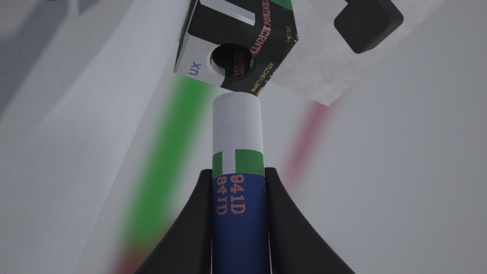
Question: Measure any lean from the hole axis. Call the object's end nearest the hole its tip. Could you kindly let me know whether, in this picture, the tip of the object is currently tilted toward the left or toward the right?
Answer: The tip is tilted toward the left.

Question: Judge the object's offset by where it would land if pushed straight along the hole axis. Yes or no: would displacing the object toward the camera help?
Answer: Yes

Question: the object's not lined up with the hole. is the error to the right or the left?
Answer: to the right

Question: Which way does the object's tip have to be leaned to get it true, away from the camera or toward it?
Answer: Away

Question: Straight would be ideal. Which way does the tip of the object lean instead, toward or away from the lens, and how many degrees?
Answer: Toward the lens, 14°
